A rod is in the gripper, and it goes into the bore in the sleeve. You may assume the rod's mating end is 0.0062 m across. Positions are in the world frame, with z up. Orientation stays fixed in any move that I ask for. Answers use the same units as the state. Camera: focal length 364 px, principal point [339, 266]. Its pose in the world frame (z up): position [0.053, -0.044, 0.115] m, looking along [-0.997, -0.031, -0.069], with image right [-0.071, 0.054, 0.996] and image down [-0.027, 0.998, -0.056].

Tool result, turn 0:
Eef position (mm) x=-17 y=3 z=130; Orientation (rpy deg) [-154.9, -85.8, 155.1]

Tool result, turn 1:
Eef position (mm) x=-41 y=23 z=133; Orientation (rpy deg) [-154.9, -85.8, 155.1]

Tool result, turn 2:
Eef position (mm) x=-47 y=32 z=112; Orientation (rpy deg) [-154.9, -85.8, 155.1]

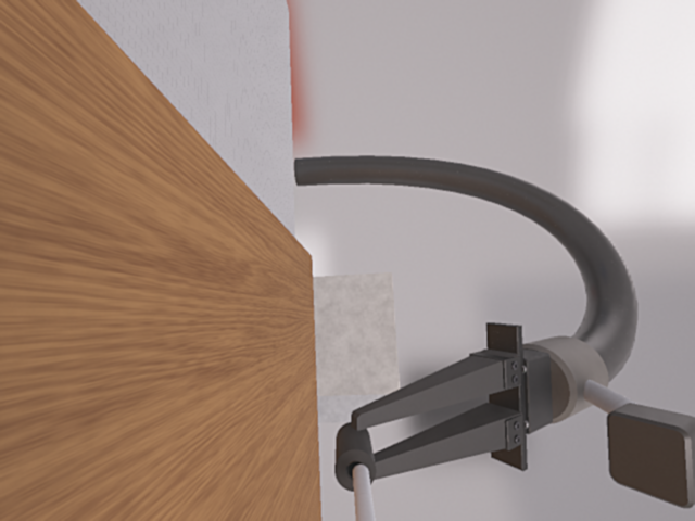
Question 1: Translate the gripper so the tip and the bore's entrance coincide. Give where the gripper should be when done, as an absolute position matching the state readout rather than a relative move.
x=-48 y=32 z=110

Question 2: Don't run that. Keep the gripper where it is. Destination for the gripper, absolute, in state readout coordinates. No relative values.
x=-47 y=32 z=112

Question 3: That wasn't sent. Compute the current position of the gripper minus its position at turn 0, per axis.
x=-30 y=29 z=-18

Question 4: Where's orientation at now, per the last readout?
[-154.9, -85.8, 155.1]

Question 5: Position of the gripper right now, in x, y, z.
x=-47 y=32 z=112
